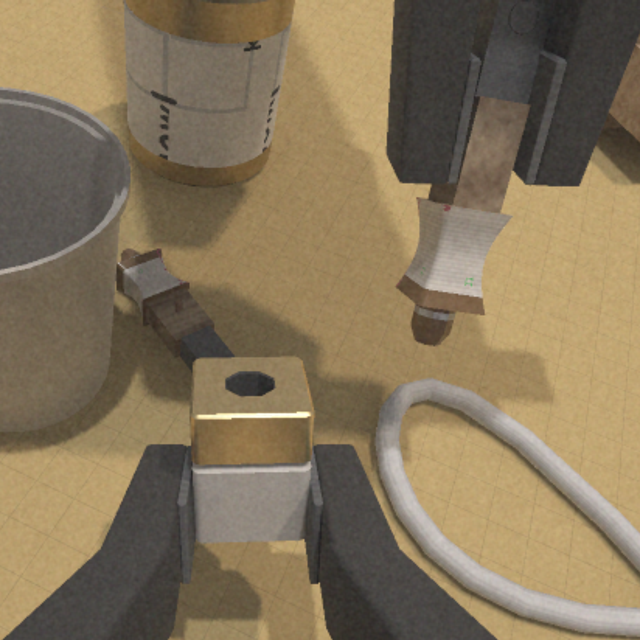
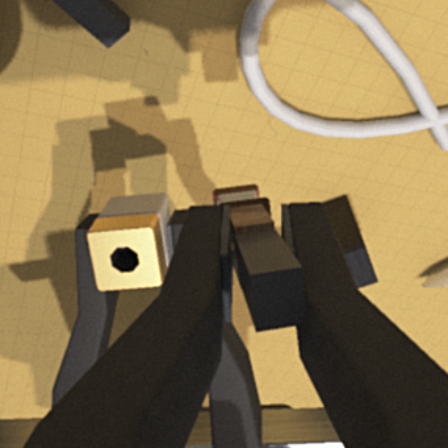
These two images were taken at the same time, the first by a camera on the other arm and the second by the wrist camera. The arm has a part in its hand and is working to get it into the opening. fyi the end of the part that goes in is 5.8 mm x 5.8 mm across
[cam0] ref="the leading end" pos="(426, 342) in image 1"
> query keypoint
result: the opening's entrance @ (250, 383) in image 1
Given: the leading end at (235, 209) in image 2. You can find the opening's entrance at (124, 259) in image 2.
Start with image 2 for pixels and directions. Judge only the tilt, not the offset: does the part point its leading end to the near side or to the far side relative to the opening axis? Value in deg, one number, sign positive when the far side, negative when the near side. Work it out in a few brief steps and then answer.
Leading end at (235, 209)
50 mm back along its center line: (271, 285)
If it were straight, that would be at (224, 340)
The difference has a component of 61.1 px to the near side
At about 5.8 px/mm, that's 61.1 / 5.8 = 10.5 mm
Its back end leans asin(10.5 / 50) = 12° that way, so its leading end points to the far side
=> 12
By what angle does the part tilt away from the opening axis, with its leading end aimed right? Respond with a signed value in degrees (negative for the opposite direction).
-5
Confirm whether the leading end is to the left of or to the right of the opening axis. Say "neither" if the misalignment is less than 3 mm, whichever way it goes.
right
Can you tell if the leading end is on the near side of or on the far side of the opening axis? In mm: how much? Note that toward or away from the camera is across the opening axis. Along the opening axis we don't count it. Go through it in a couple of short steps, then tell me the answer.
Image 2: leading end at (235, 209), opening at (124, 259)
Image 1: leading end at (426, 342), opening at (250, 383)
Let g be the gap along the axis, d the offset away from image 2's camera, and s the offset to the right in image 2
s ≈ 22.4 mm
In image 2 it looks -20.7 mm out along the axis: 0.52 g + 0.85 d - 0.13 s = -20.7
In image 1 it looks 6.8 mm out along the axis: 0.86 g - 0.47 d - 0.17 s = 6.8
Solving: g = 0.7 mm, d = -21.3 mm
=> 21.3 mm to the near side
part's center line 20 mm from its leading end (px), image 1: (459, 215)
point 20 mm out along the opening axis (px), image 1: (250, 249)
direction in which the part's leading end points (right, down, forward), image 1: [-0.16, 0.93, 0.33]
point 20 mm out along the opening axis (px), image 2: (103, 305)
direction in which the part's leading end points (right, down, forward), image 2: [-0.14, -0.12, 0.98]
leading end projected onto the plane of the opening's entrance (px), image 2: (235, 208)
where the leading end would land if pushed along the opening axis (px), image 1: (426, 345)
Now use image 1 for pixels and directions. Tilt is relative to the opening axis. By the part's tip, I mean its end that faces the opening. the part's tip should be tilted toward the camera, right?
no
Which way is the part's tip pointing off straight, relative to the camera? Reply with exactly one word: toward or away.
toward
